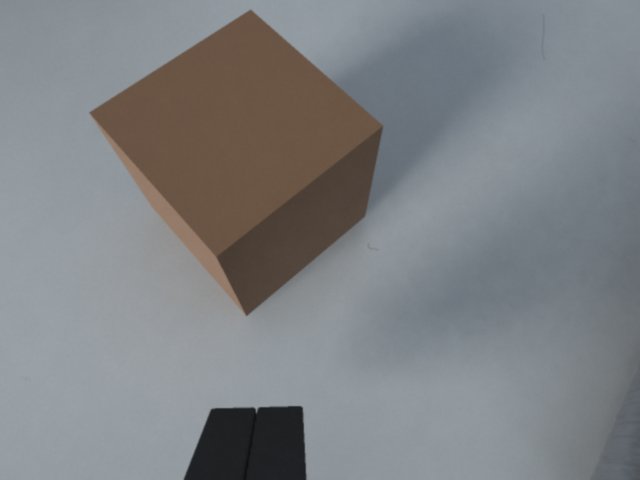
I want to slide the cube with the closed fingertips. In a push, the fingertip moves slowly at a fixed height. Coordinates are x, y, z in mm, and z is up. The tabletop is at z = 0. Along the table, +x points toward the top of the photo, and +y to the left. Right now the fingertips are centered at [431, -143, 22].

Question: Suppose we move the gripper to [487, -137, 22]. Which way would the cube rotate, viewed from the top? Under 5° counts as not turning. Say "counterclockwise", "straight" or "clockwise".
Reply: clockwise

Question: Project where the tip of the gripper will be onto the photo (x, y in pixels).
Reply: [243, 156]

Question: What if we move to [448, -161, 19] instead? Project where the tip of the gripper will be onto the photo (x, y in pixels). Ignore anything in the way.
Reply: [358, 342]

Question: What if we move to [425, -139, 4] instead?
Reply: [244, 472]

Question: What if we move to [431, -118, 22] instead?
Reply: [108, 439]

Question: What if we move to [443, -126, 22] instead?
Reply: [163, 368]

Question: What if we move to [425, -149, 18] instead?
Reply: [292, 475]
